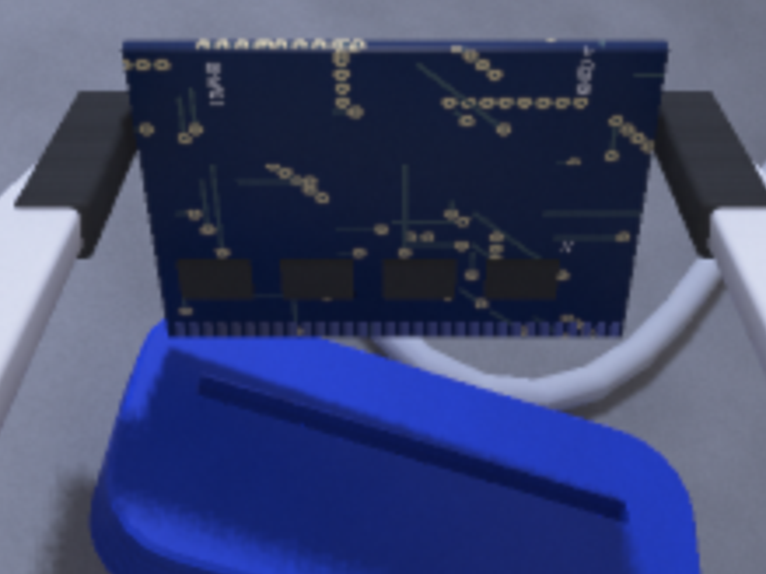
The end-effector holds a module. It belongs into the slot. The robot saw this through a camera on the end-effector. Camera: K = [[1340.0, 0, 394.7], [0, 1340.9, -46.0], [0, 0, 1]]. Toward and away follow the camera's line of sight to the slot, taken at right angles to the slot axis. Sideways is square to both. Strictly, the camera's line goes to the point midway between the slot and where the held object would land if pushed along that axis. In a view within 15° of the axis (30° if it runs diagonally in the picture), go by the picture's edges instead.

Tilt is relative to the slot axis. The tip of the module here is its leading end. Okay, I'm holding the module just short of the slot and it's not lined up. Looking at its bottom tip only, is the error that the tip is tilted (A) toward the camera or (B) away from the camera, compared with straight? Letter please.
B
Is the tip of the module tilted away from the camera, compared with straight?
Yes
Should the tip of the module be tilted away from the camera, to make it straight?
No
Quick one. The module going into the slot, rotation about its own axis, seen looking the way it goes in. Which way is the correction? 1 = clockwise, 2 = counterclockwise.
1
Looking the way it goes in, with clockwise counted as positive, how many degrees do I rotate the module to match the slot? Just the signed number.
+5
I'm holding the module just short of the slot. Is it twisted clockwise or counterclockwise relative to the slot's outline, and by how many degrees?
Counterclockwise, 5 degrees.
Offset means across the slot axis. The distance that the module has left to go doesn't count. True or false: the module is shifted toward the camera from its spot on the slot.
False
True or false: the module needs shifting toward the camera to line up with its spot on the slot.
True
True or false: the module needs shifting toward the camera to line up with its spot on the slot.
True
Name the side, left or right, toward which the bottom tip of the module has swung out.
right
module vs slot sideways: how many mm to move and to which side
11 mm, right
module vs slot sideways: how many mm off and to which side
11 mm, left
